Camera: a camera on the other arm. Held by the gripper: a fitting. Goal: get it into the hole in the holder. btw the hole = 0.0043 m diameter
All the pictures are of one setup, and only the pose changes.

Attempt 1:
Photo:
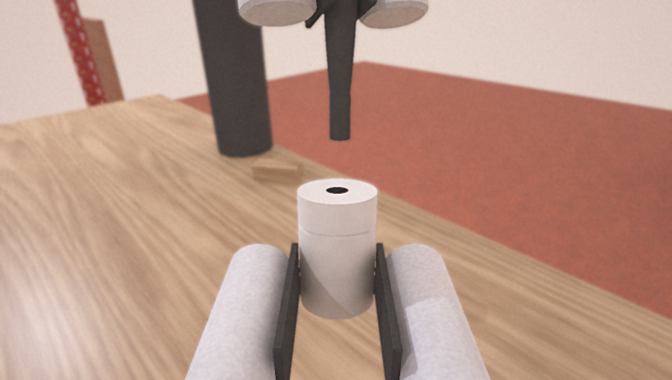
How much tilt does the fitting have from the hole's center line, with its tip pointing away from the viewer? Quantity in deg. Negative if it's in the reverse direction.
0
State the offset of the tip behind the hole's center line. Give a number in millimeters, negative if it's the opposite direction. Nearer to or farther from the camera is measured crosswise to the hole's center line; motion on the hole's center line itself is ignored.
+1

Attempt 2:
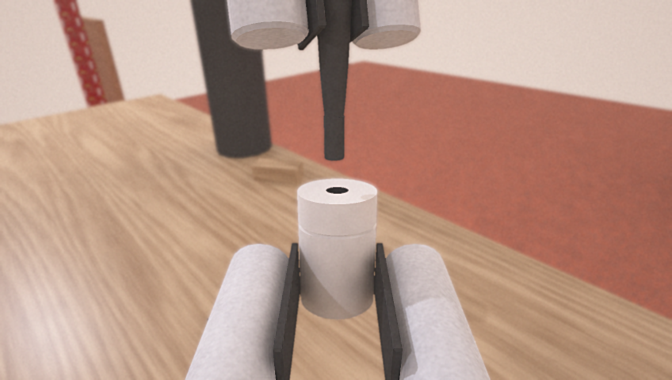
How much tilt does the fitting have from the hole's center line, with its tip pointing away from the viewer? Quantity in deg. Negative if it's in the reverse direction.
+2
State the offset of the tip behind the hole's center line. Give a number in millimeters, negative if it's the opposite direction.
+1

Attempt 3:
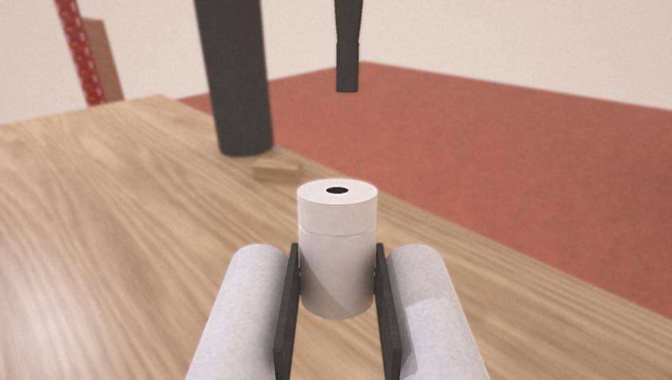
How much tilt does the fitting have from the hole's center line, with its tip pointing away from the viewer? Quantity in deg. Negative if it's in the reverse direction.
0
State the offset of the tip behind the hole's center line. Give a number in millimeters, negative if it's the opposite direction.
-1

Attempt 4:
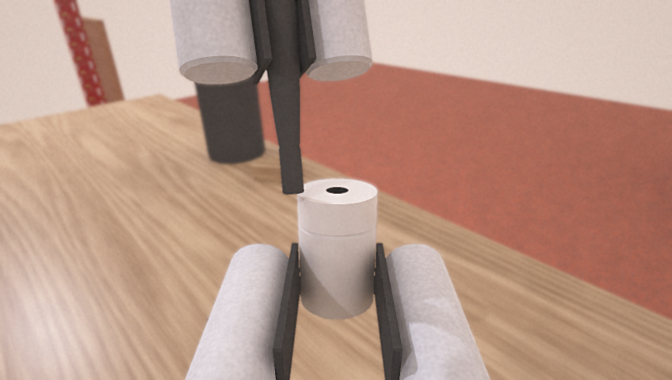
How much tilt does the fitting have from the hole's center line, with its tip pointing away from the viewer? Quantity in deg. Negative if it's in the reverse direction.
-10
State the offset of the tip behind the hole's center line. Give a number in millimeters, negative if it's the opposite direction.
-4
